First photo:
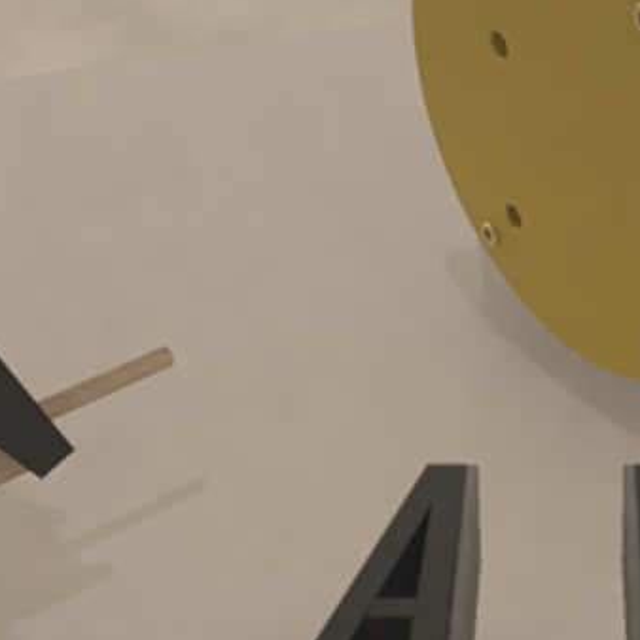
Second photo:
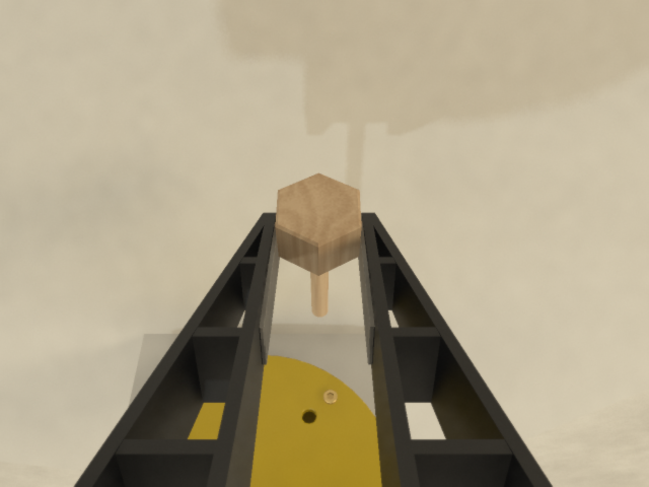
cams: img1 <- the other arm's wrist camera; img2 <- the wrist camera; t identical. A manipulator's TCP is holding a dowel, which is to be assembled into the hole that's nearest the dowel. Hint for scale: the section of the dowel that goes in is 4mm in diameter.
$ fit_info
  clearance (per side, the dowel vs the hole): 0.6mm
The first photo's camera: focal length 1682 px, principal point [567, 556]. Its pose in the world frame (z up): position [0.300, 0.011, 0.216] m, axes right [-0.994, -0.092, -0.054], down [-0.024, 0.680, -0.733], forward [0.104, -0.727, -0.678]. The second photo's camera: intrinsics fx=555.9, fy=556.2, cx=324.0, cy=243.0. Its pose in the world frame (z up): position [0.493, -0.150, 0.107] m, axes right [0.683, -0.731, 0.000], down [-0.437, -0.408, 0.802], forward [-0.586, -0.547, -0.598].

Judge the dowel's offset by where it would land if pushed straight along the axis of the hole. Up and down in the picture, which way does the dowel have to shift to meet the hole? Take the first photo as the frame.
Down
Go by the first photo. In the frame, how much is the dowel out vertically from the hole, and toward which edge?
3 mm, toward the top edge
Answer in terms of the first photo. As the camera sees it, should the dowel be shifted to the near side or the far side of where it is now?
the near side
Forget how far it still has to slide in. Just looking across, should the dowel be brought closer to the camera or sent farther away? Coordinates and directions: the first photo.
closer
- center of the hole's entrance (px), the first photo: [513, 217]
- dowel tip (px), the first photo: [170, 354]
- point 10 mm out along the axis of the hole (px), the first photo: [472, 235]
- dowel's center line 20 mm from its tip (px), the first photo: [70, 399]
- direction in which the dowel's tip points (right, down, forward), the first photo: [0.79, -0.45, 0.42]
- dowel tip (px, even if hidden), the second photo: [319, 311]
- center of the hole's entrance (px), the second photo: [309, 415]
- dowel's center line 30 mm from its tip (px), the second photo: [318, 237]
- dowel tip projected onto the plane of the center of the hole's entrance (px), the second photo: [321, 416]
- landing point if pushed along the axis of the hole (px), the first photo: [500, 208]
